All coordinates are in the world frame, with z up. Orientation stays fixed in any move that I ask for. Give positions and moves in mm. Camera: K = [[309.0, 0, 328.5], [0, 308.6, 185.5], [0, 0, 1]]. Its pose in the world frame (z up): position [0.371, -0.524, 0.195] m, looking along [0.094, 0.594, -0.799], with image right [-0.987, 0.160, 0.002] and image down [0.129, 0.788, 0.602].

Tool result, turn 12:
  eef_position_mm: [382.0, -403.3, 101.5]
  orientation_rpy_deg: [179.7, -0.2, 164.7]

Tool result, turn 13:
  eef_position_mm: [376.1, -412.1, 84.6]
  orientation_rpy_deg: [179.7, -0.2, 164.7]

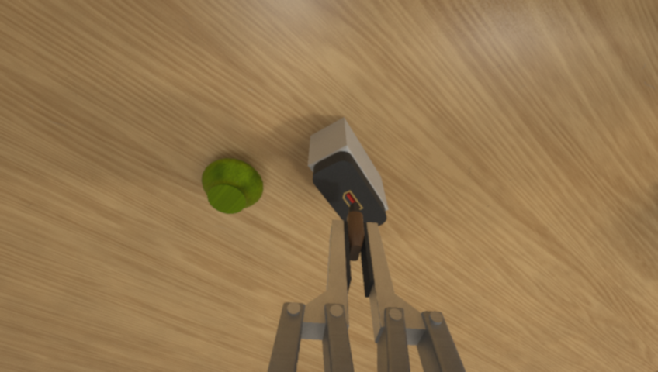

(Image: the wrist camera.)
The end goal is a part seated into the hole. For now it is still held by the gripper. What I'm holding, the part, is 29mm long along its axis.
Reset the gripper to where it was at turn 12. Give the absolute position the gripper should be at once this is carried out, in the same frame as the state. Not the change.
[382.0, -403.3, 101.5]
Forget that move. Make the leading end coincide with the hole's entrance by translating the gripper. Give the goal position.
[376.2, -405.5, 68.3]
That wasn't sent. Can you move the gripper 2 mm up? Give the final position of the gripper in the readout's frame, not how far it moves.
[376.1, -412.1, 86.6]
